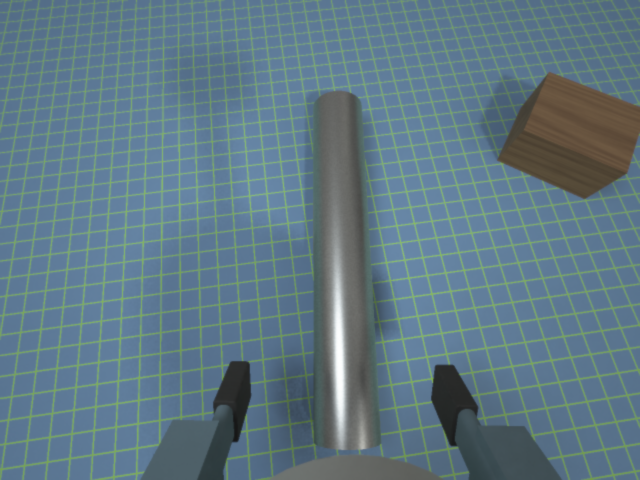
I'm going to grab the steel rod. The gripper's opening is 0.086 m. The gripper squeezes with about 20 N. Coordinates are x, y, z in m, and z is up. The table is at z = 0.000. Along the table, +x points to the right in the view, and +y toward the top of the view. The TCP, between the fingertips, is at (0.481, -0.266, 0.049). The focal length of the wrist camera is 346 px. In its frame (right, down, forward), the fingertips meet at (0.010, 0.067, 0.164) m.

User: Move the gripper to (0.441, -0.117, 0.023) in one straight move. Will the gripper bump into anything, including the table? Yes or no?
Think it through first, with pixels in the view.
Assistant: Path of the gripper's tip: (341, 380) to (276, 144)
Height above the table: 0.049 m to 0.023 m
After 0.099 m, a finger hits the steel rod at (366, 228).
Answer: Yes

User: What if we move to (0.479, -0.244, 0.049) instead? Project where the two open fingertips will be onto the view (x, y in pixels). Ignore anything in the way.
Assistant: (249, 330) and (423, 333)

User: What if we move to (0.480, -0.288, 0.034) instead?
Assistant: (251, 424) and (425, 427)

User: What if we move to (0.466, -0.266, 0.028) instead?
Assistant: (229, 377) and (391, 380)

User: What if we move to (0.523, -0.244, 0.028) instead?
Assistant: (335, 334) and (491, 336)
